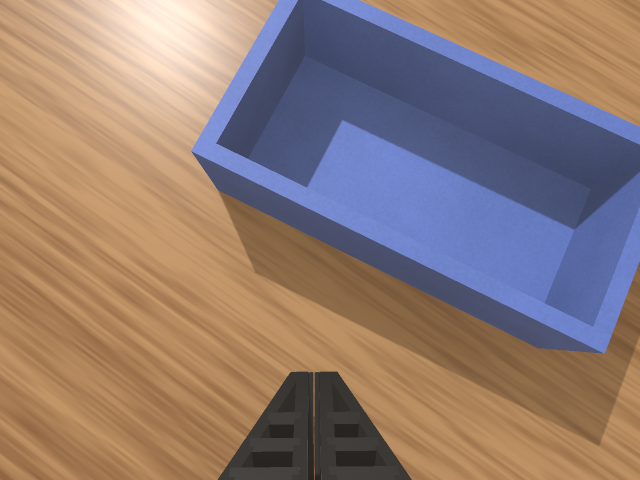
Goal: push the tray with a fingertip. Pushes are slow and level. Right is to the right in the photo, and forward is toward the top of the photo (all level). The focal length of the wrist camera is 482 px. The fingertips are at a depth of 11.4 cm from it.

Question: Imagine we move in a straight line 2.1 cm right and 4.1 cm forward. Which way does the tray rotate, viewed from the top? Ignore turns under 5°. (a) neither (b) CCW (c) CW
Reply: a

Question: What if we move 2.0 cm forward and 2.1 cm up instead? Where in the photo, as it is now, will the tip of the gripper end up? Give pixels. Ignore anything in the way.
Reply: (314, 295)
